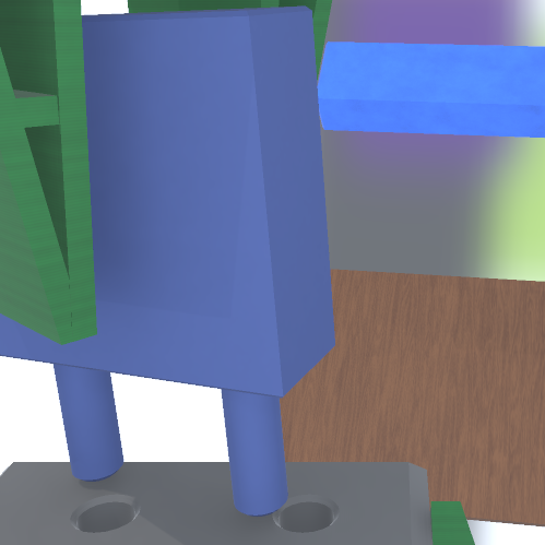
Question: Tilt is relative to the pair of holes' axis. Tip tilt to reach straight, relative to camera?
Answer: 2° toward the camera.
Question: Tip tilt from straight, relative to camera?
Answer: 2° away from the camera.
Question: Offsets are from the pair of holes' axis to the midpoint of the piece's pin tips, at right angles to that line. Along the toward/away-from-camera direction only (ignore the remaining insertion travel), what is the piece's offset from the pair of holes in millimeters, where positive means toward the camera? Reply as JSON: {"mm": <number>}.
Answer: {"mm": -4}
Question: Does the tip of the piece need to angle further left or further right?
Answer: Further left
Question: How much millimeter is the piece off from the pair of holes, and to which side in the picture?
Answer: 3 mm to the left
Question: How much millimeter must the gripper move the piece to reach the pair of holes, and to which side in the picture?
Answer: 3 mm to the right
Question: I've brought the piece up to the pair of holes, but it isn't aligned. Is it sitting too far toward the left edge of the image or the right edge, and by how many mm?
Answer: The left edge, 3 mm
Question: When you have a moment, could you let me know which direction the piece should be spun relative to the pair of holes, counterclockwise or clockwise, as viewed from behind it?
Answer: Counterclockwise
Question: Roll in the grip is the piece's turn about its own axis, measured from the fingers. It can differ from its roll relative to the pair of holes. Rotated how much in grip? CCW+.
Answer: +19°
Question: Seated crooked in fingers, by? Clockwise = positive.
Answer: -19°
